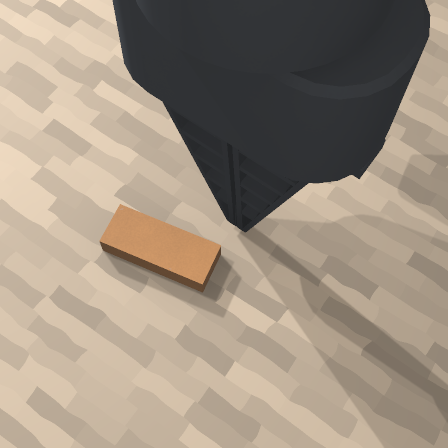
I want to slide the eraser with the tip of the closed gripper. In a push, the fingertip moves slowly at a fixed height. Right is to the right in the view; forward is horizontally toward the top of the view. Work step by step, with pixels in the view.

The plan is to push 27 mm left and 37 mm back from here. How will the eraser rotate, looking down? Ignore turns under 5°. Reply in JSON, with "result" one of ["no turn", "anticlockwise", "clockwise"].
Center of mass: (161, 247)
Path: (241, 220) to (180, 297)
Looking along the push, its line passes 21 mm left of the center of mass.
Pushing on the left turns it clockwise.
Answer: {"result": "clockwise"}
